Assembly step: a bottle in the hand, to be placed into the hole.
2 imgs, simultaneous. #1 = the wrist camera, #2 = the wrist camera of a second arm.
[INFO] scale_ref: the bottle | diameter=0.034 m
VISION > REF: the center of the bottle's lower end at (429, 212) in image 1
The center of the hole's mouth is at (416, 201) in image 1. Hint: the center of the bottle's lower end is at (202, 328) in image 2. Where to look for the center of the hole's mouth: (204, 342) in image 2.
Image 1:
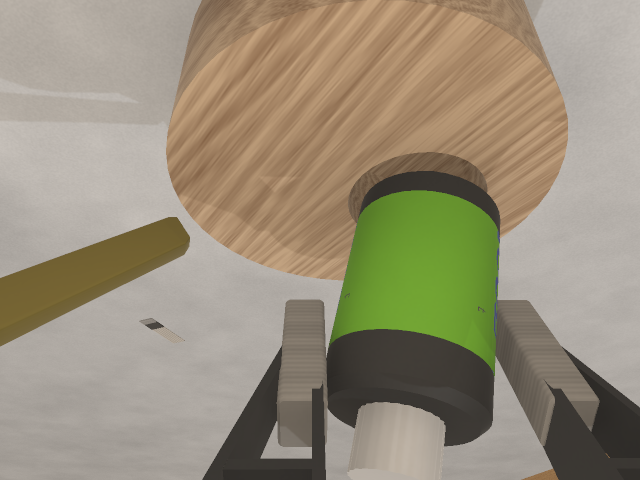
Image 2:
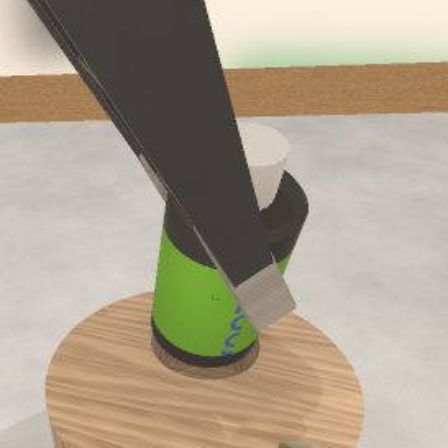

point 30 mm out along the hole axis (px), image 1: (431, 305)
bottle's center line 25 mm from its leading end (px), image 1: (417, 298)
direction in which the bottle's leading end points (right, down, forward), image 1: [0.22, -0.79, 0.57]
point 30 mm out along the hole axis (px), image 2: (213, 262)
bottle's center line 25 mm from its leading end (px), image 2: (217, 272)
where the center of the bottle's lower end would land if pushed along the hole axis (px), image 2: (201, 336)
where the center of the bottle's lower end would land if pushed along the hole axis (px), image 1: (427, 201)
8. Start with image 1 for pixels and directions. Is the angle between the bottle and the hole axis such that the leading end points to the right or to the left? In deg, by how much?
12° right
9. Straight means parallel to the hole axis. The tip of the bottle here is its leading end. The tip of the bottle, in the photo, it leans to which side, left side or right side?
right
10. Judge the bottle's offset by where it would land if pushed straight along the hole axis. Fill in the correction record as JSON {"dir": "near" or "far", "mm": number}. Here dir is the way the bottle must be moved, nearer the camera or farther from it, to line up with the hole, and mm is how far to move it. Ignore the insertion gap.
{"dir": "near", "mm": 1}
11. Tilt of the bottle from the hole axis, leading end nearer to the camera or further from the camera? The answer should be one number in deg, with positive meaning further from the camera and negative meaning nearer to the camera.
+3
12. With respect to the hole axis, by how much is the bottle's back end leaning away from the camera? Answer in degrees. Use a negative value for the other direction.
-3
